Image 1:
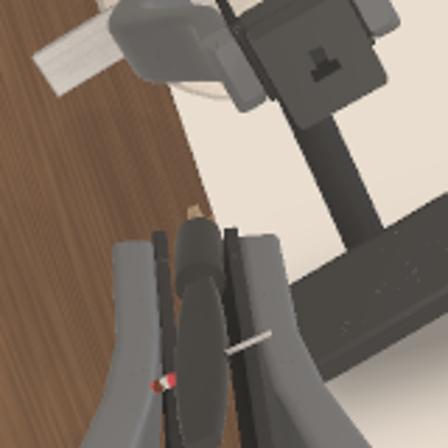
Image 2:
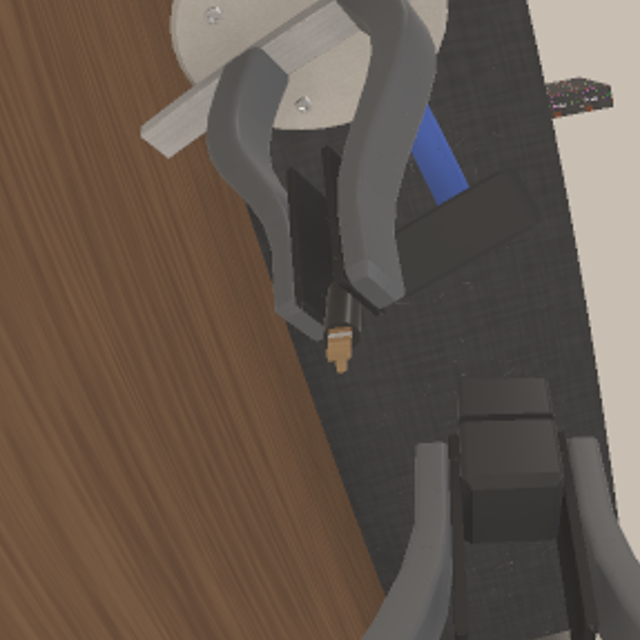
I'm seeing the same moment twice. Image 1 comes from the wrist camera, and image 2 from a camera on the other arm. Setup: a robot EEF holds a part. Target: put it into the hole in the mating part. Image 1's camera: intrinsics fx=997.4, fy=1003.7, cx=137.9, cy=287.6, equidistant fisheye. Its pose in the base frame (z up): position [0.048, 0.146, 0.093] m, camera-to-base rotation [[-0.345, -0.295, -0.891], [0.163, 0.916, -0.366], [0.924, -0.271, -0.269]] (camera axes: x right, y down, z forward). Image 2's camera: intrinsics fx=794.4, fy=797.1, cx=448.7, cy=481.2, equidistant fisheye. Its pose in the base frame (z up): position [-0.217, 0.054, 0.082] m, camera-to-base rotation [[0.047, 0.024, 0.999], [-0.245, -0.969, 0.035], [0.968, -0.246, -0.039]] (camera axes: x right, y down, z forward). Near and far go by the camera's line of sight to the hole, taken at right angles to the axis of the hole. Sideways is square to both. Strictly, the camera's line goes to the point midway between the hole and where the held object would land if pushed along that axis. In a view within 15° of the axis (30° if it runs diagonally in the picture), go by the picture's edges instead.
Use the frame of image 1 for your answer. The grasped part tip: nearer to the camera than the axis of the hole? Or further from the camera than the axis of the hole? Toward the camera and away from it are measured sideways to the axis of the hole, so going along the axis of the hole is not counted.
further
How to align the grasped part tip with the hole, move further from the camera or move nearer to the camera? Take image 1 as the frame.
nearer
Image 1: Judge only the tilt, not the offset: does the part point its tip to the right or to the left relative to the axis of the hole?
right
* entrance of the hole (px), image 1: [321, 62]
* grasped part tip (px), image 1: [198, 216]
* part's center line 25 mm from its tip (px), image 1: [200, 290]
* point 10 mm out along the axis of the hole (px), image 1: [334, 78]
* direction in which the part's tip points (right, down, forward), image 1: [0.04, -0.44, 0.90]
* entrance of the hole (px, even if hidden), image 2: [501, 413]
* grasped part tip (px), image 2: [339, 363]
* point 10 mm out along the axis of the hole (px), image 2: [497, 378]
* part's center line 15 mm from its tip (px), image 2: [343, 315]
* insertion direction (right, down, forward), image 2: [0.02, 0.72, -0.70]
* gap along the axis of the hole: 2.1 mm
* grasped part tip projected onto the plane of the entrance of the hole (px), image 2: [338, 371]
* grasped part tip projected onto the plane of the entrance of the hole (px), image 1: [197, 211]
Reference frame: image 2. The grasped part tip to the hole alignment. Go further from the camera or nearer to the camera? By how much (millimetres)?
9.4 mm further
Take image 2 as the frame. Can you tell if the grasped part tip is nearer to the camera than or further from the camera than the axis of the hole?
nearer
